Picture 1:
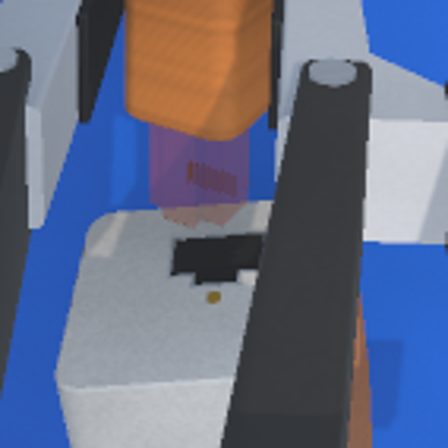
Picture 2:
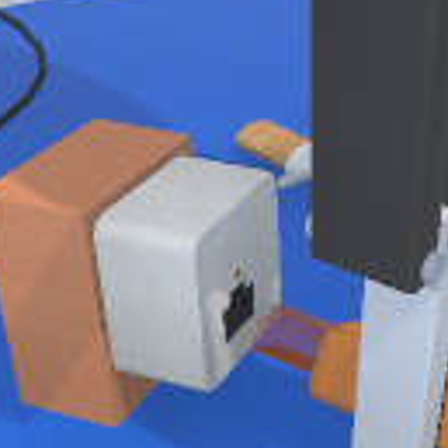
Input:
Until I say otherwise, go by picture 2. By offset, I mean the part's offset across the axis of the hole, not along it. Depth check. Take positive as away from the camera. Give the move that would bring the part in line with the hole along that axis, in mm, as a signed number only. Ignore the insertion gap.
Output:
-4.4
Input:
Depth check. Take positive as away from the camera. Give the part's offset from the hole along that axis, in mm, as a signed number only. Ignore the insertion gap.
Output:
+4.4
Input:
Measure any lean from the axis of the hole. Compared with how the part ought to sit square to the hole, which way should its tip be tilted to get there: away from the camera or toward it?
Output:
Toward it
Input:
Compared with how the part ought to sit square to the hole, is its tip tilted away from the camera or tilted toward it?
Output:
Away from the camera
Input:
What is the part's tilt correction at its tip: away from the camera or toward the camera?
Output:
The tip needs 3° toward the camera.
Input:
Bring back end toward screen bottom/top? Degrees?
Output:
Toward screen top, 9°
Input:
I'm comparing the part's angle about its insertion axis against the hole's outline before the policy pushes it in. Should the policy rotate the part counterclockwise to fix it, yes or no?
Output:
Yes.
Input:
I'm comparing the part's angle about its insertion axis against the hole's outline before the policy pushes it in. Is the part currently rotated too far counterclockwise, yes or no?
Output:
No.
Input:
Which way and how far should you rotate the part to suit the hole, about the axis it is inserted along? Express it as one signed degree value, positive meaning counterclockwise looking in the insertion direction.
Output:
+26°
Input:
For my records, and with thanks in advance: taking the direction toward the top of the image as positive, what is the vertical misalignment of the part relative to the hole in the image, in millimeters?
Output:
-2.2 mm
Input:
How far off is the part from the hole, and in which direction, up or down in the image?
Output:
2.2 mm down
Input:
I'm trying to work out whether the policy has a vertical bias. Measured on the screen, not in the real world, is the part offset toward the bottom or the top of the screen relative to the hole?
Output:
Bottom
